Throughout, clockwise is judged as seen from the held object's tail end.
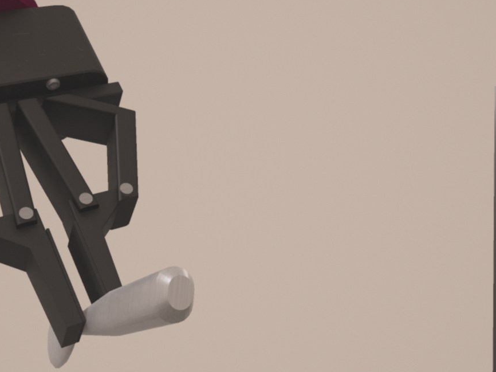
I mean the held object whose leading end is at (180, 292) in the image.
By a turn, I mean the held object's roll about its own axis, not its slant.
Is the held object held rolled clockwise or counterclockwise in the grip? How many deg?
Counterclockwise, 23.8 degrees
